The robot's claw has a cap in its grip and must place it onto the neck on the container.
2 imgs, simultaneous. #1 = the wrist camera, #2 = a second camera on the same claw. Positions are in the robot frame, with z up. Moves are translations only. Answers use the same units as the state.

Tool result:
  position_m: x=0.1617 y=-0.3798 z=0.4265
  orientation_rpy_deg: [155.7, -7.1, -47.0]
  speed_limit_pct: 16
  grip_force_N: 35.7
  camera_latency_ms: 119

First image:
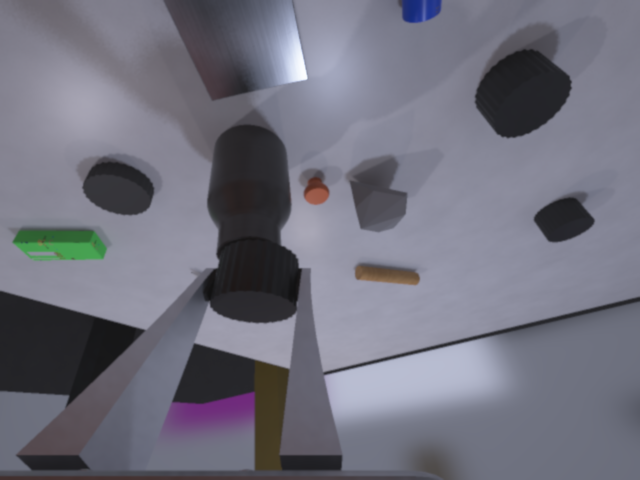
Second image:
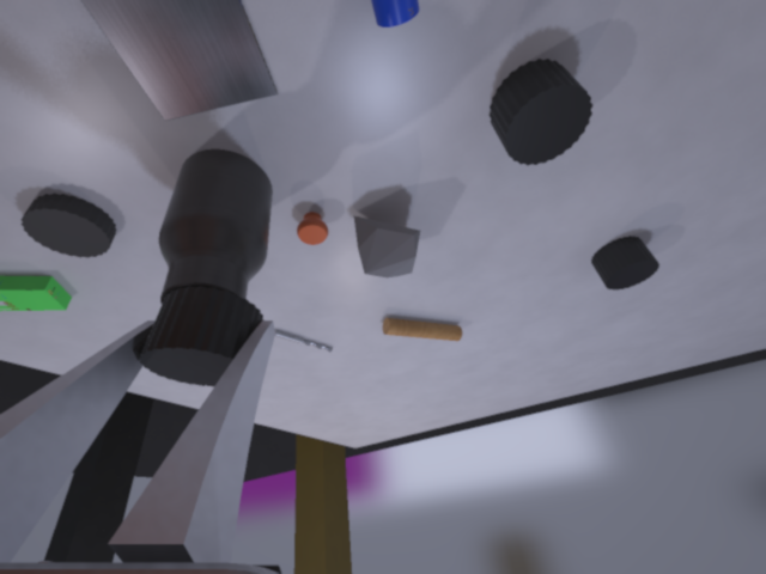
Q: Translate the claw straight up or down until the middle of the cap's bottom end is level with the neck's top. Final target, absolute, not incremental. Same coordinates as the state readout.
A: x=0.1617 y=-0.3798 z=0.4226
